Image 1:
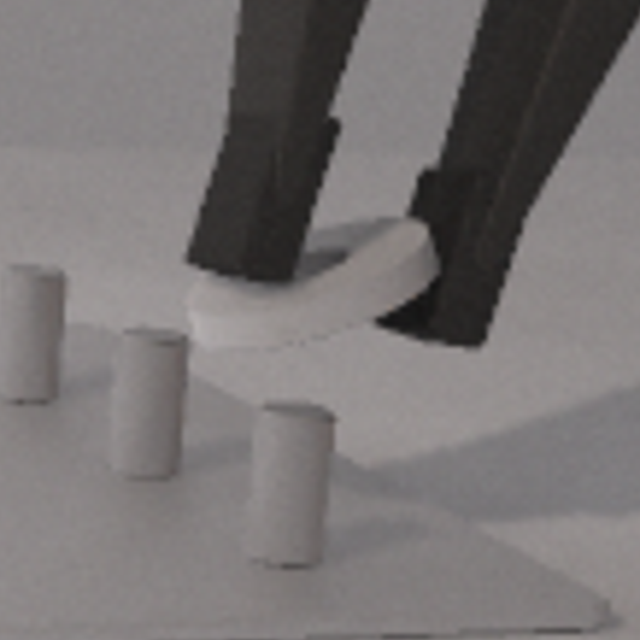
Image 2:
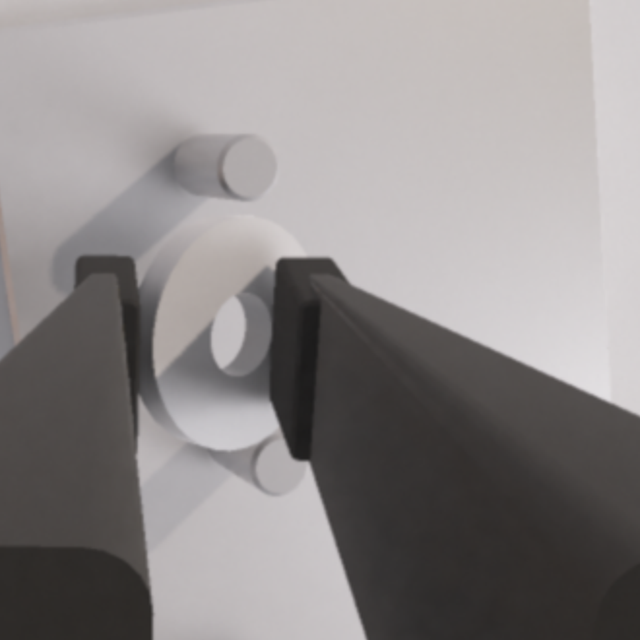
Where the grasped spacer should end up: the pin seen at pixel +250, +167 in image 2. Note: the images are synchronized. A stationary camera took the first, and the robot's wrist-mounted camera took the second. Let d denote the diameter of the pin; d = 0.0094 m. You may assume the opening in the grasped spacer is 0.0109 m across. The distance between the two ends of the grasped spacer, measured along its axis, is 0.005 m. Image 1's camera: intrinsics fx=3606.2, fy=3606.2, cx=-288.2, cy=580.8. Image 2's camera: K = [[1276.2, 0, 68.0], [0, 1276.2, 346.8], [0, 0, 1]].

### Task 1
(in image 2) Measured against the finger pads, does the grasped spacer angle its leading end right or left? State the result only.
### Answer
Left
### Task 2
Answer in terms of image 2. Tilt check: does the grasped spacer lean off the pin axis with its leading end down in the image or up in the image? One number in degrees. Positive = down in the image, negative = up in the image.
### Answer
5
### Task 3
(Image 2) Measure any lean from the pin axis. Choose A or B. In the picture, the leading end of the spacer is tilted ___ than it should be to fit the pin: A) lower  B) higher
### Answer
A
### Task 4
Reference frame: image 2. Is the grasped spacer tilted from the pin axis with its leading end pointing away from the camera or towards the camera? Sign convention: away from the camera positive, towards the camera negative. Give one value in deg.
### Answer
-21
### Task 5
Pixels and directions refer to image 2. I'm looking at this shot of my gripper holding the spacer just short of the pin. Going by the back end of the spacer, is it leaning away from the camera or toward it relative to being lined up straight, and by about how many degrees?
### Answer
Away from the camera, 21°
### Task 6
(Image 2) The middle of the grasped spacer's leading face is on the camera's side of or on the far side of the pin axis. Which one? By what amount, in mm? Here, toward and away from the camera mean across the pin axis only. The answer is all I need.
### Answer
Camera's side, 3.4 mm
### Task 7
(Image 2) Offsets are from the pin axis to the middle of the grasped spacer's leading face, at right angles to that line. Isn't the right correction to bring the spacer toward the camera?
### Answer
No
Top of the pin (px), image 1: (296, 408)
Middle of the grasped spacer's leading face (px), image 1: (317, 302)
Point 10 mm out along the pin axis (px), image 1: (304, 325)
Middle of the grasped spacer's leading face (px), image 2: (215, 330)
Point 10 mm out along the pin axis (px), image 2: (281, 169)
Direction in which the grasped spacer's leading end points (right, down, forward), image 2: [-0.61, -0.13, 0.78]
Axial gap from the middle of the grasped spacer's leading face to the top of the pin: 8.6 mm
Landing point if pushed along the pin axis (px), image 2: (192, 321)
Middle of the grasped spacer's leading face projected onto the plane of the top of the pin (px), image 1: (310, 371)
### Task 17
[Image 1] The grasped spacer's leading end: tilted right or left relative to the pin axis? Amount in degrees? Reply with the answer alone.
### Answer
Right, 21°
